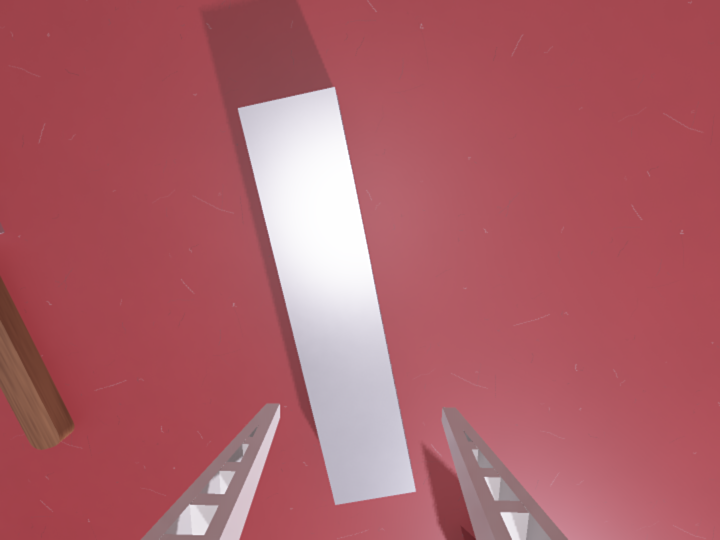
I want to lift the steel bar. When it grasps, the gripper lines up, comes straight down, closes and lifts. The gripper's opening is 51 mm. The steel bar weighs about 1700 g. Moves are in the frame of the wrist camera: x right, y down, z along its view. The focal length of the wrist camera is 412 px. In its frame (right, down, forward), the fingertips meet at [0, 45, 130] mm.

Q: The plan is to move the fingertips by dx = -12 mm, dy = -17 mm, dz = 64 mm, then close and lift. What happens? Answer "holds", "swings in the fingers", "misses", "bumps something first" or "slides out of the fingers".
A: misses

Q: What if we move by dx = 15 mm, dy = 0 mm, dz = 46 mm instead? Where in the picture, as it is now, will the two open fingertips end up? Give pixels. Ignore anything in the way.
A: [335, 373] and [454, 376]

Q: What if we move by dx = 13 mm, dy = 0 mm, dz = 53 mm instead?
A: [331, 369] and [447, 372]

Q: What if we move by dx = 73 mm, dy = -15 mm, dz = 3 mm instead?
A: [506, 360] and [665, 364]
